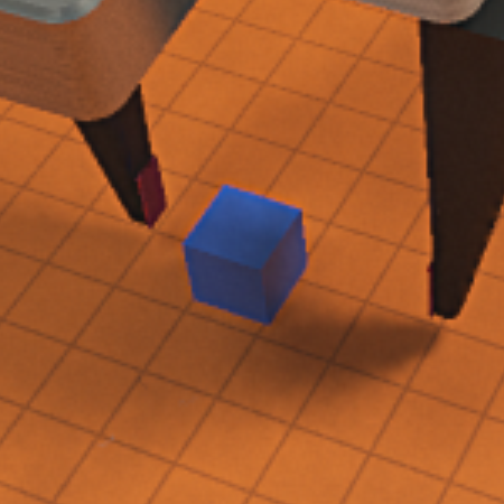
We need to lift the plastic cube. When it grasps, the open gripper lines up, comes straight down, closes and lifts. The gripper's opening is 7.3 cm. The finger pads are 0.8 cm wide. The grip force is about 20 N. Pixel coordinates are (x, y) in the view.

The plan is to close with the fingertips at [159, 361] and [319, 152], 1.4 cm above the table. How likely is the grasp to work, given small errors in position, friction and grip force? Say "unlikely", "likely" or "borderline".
likely
